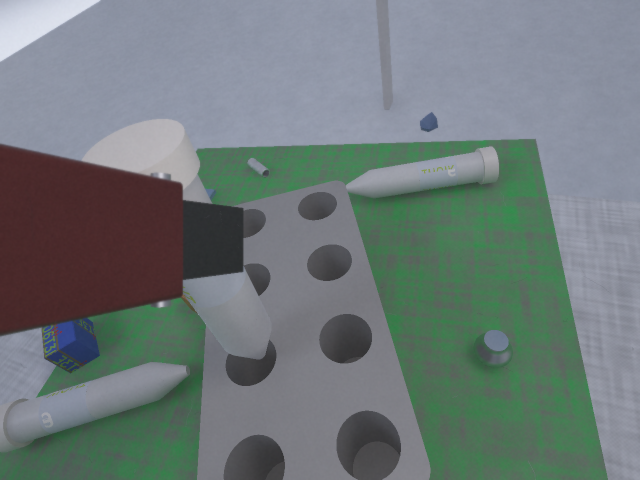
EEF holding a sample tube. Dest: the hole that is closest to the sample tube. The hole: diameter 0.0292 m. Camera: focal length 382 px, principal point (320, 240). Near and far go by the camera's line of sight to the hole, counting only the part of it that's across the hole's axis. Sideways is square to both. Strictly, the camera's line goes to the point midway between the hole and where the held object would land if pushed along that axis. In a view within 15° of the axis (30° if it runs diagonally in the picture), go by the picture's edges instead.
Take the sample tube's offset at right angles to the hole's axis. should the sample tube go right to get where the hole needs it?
no

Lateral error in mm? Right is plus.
5.5 mm

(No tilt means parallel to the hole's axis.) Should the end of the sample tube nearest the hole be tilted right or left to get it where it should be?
right

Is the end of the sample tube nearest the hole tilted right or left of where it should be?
left

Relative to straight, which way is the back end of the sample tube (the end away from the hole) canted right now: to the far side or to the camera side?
Far side
